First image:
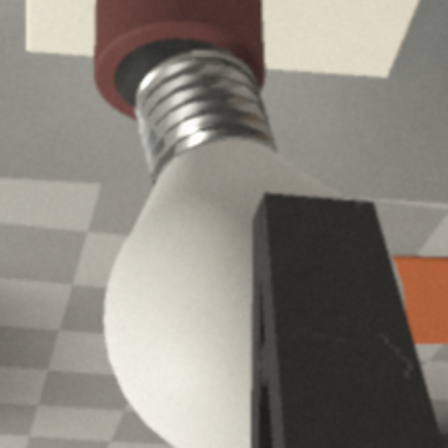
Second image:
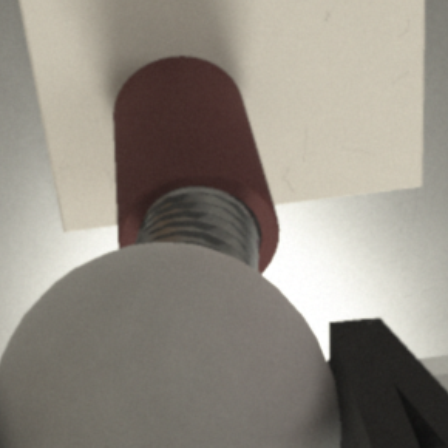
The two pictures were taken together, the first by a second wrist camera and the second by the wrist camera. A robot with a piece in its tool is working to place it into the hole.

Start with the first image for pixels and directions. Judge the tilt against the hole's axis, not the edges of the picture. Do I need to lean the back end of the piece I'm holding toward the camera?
No.

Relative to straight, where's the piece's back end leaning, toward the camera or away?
It's leaning toward the camera.

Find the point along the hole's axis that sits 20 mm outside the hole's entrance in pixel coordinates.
(181, 237)

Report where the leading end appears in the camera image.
(195, 93)

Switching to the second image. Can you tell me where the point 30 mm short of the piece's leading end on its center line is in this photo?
(165, 409)

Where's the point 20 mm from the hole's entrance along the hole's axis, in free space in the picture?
(219, 364)

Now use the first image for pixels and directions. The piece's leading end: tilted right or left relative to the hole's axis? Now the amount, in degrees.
left, 9.8°

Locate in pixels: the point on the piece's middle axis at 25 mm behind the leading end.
(241, 268)

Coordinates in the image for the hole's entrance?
(180, 80)

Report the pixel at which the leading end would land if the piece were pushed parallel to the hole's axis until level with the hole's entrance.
(195, 81)

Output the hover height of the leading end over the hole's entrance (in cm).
0.2 cm

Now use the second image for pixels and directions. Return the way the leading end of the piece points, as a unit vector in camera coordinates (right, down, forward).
[0.13, -0.33, 0.94]

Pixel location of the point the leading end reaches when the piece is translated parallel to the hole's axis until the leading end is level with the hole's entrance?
(197, 229)

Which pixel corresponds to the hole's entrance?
(199, 241)

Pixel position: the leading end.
(199, 238)
